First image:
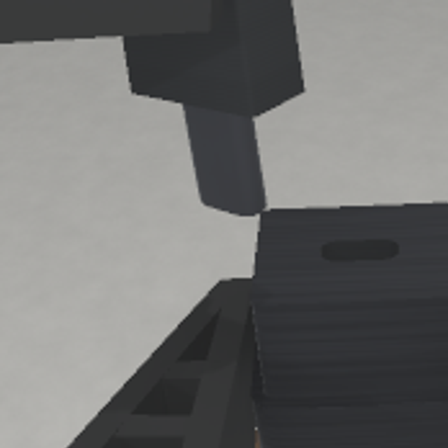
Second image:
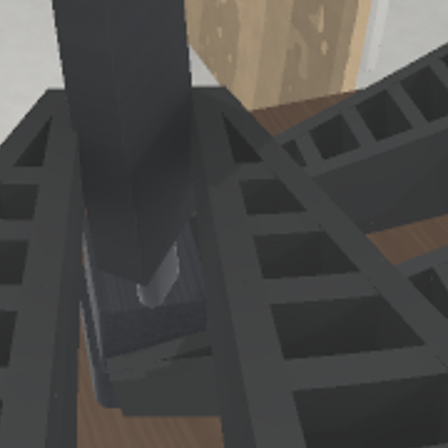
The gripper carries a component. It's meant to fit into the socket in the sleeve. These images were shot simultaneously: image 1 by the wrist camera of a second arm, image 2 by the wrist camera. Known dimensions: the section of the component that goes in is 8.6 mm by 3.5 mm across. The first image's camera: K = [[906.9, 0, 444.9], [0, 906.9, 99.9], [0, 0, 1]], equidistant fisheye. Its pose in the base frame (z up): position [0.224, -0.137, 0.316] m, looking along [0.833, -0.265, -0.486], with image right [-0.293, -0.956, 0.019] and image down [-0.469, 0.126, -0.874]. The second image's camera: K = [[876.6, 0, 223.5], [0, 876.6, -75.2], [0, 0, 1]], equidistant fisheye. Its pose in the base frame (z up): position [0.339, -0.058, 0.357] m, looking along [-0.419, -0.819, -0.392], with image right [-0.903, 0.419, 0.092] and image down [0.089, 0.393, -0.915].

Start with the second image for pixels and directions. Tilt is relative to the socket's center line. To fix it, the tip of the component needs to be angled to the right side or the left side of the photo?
It needs to be angled to the left side.

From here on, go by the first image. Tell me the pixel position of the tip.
[233, 204]

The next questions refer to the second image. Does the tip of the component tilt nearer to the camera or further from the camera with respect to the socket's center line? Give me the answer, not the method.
Further

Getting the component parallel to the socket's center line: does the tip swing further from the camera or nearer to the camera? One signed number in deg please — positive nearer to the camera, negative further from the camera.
+5

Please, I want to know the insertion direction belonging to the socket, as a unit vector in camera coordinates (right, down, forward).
[-0.05, 0.91, 0.40]

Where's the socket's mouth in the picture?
[143, 255]

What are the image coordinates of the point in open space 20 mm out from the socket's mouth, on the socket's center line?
[142, 161]

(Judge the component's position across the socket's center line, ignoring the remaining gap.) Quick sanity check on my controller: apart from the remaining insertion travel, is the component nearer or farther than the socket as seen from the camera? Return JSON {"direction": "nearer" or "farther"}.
{"direction": "nearer"}

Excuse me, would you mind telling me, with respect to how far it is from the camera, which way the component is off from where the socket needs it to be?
Too near the camera

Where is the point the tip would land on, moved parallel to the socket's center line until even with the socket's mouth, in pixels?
[159, 314]

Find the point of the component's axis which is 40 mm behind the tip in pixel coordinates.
[130, 74]

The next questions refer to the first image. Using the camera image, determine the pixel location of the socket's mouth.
[359, 250]

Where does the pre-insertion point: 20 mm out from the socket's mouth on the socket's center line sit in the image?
[352, 83]

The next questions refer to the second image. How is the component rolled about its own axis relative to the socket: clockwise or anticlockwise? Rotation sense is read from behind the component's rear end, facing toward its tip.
Clockwise

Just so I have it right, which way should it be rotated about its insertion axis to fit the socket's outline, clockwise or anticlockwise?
Anticlockwise

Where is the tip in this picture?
[159, 286]

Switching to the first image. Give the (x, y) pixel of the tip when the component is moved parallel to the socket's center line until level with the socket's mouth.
[240, 255]

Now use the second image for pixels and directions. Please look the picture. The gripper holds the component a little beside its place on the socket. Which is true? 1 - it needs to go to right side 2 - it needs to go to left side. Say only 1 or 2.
2

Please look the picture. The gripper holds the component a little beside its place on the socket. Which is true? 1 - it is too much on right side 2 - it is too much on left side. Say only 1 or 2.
1

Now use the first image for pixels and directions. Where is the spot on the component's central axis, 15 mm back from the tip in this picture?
[210, 68]

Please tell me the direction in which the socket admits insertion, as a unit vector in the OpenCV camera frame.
[-0.01, 0.89, 0.45]

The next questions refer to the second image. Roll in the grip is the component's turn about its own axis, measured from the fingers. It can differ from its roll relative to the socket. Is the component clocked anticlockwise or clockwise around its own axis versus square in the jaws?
Clockwise
